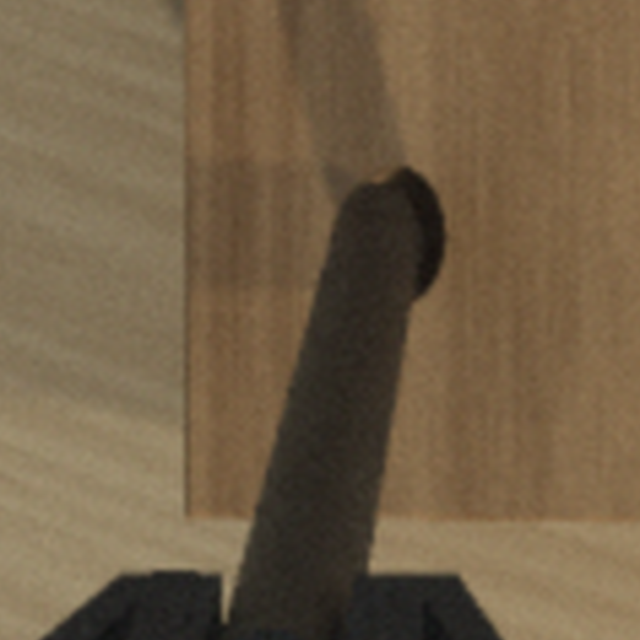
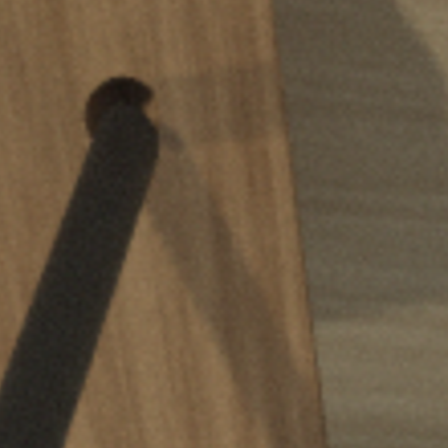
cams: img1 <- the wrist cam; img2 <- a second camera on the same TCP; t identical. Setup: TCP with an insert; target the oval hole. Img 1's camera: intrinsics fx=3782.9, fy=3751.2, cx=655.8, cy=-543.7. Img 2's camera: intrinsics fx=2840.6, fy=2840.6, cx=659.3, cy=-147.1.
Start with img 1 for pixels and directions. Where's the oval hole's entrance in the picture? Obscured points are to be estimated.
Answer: [395, 235]

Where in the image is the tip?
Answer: [376, 242]

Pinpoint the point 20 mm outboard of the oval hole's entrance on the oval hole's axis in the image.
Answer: [282, 260]

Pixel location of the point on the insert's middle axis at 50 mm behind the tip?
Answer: [318, 507]

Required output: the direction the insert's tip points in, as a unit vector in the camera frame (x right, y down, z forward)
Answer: [-0.02, -0.02, 1.00]

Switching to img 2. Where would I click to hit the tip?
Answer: [128, 140]

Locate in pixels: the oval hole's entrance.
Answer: [122, 117]

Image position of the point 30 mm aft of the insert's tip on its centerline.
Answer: [52, 358]

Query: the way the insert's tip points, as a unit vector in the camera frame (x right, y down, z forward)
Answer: [0.00, -0.40, 0.92]

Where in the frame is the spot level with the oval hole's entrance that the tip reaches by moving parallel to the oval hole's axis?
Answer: [124, 115]

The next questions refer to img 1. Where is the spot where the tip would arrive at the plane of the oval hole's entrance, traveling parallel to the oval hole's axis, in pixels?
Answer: [393, 238]

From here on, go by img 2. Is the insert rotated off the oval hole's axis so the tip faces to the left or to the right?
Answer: right

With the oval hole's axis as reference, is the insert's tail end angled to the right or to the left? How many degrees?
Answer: left, 14.0°

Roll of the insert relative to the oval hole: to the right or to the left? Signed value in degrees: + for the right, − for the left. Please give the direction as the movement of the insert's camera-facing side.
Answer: 2.8

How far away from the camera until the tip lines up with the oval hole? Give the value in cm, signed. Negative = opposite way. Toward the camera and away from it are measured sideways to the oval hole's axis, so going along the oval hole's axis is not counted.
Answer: 0.02

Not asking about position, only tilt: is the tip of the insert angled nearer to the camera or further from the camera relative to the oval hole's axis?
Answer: further

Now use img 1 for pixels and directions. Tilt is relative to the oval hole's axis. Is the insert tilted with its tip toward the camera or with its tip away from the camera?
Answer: It's tilted 12.0° with its tip away from the camera.

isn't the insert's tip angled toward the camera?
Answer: no
